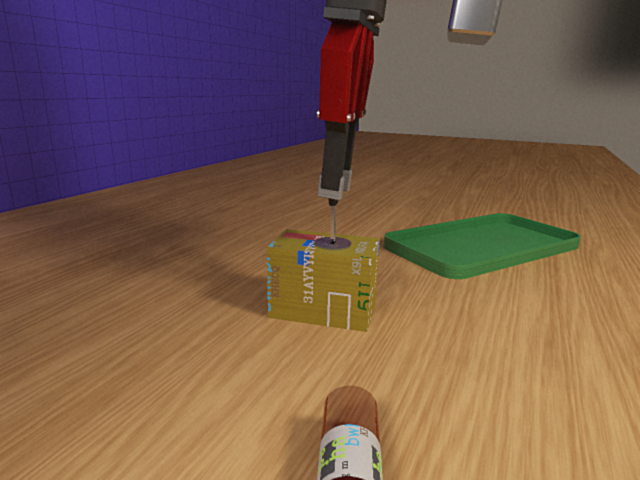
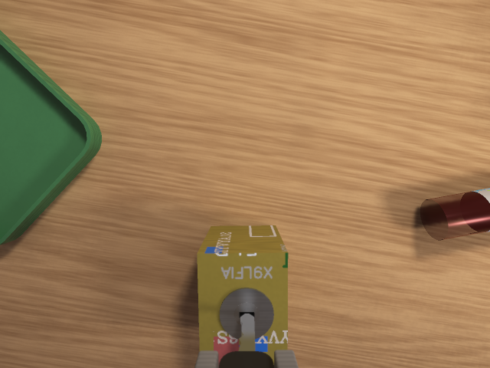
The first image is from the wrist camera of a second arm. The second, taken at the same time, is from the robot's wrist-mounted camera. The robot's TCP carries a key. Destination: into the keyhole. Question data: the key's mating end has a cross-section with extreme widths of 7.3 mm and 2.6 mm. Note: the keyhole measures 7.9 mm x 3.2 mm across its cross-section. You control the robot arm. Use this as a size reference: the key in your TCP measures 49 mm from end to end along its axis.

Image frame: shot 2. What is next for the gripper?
It's lined up and straight, so guide it straight in.
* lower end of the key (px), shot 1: (332, 241)
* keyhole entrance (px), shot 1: (332, 242)
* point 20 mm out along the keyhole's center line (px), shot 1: (333, 217)
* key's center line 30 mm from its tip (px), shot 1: (333, 202)
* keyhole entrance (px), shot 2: (246, 314)
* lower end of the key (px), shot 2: (247, 316)
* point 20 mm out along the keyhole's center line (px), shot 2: (246, 339)
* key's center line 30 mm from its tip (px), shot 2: (246, 358)
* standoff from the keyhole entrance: 1.2 mm
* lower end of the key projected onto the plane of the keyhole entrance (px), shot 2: (247, 314)
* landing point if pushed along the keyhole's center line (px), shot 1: (332, 242)
